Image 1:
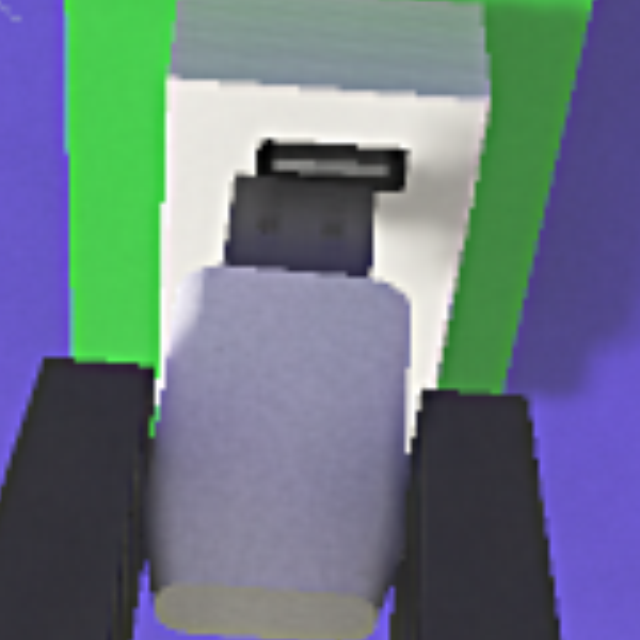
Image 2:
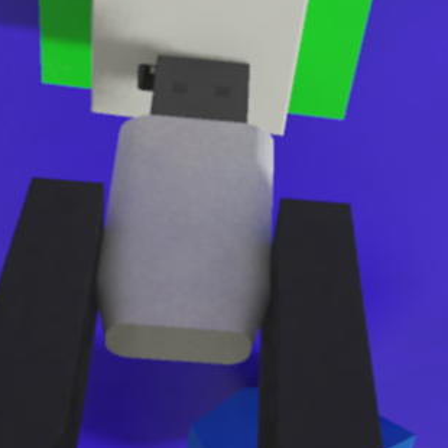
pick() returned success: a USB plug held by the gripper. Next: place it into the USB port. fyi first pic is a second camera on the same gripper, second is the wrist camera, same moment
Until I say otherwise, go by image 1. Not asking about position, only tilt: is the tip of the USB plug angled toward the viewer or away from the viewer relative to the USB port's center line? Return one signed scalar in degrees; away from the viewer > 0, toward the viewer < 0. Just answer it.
-1.0

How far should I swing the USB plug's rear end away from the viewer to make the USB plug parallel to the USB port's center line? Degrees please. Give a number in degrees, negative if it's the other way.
-1.0

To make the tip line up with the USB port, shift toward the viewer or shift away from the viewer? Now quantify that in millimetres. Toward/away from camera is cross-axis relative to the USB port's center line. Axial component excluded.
Toward, 3 mm

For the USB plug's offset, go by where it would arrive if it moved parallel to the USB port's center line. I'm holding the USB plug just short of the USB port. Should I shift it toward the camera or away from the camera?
I should shift it toward the camera.
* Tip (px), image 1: (303, 196)
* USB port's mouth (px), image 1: (331, 166)
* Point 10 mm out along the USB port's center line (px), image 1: (331, 251)
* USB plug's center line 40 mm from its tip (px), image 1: (266, 612)
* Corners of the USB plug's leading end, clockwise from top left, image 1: (234, 171), (376, 184), (370, 221), (231, 208)
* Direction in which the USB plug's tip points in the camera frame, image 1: [0.00, -0.66, 0.75]
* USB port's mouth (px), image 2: (185, 82)
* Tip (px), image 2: (203, 70)
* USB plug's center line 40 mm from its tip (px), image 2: (178, 343)
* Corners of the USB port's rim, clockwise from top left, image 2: (137, 62), (235, 74), (231, 101), (136, 90)
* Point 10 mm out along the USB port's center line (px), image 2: (175, 140)
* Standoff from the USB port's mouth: 0 mm
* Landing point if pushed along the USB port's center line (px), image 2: (203, 67)
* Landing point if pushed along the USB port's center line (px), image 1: (303, 192)

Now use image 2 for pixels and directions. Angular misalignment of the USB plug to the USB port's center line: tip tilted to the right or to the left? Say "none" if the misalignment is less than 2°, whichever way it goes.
Left

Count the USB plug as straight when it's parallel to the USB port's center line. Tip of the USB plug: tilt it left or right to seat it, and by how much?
Right by 2.5°

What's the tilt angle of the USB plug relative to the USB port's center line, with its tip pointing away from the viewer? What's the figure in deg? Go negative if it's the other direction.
1.3

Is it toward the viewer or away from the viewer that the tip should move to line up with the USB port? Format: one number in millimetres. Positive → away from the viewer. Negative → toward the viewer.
3

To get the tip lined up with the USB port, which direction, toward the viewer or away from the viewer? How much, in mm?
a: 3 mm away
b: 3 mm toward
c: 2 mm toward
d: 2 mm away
a
